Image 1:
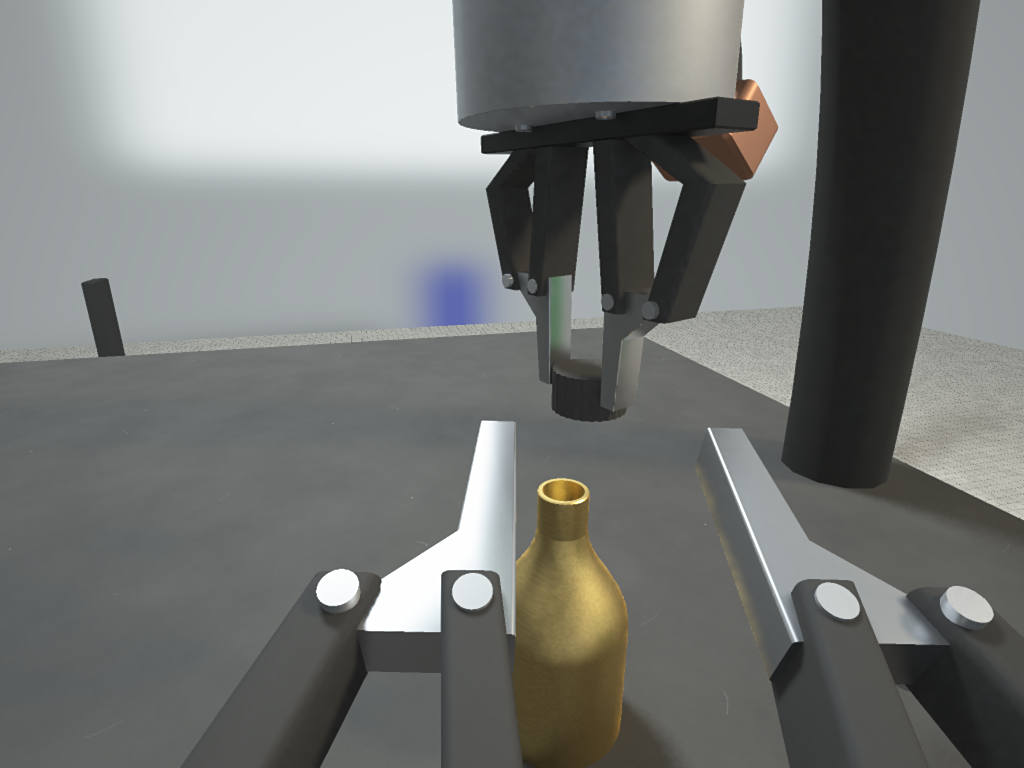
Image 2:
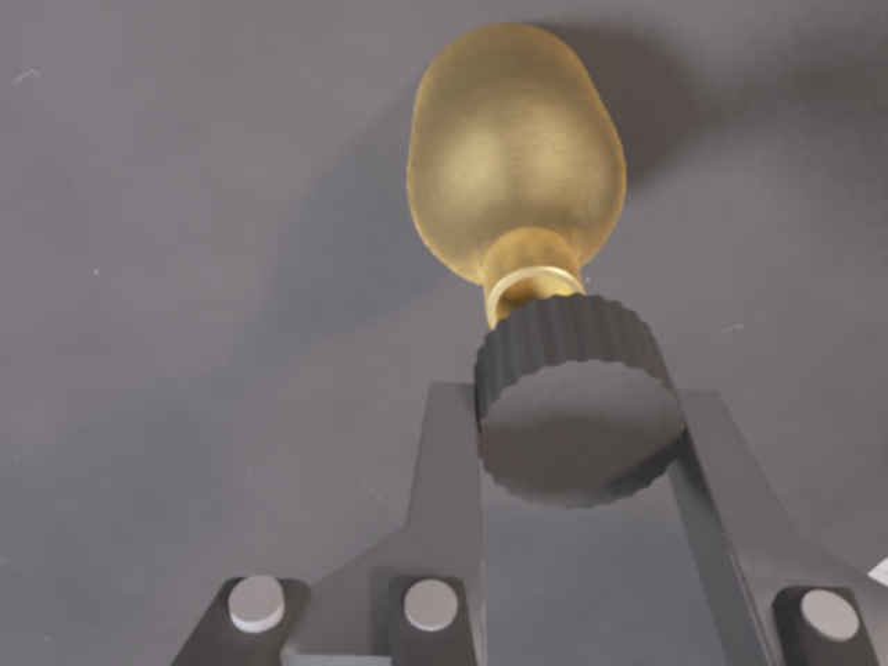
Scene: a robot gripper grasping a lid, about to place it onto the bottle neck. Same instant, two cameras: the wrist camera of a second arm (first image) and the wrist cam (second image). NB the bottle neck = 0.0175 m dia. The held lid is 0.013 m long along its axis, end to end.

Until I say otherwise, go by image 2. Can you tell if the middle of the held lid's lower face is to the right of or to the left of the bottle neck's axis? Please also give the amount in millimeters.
right, 2.7 mm

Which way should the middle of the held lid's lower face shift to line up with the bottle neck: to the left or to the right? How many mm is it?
left, 2.7 mm
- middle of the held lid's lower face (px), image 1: (588, 407)
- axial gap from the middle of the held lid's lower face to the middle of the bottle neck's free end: 27.7 mm

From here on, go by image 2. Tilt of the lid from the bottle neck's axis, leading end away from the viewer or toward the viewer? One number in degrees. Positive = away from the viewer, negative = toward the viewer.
0.0
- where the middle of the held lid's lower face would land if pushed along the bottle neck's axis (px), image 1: (585, 482)
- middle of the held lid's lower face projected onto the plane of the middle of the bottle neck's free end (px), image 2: (544, 264)
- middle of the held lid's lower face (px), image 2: (565, 369)
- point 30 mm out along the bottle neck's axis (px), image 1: (566, 407)
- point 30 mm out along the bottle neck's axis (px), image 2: (557, 432)
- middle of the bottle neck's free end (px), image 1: (563, 490)
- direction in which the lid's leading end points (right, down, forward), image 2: [0.01, -0.59, 0.81]

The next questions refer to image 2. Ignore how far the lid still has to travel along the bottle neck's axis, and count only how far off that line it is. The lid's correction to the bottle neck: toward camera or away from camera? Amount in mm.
Away from camera, 9.1 mm.

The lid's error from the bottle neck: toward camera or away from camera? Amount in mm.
Toward camera, 9.1 mm.
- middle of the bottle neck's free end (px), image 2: (536, 311)
